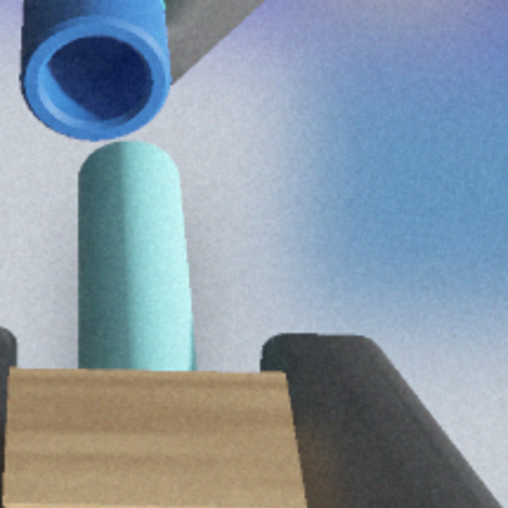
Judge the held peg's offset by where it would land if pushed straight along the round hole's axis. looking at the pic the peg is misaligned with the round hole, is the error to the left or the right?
to the right

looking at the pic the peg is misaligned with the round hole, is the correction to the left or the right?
to the left

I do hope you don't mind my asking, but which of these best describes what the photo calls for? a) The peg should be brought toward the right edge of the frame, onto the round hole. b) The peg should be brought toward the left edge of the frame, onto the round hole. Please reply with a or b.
b

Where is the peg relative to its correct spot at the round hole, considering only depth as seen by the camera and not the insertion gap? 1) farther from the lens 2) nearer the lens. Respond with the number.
1

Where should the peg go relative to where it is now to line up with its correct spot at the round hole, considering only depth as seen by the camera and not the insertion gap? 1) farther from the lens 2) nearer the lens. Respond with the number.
2

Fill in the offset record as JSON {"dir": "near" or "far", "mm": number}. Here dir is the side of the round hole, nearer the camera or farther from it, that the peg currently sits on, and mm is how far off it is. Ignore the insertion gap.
{"dir": "far", "mm": 2.9}
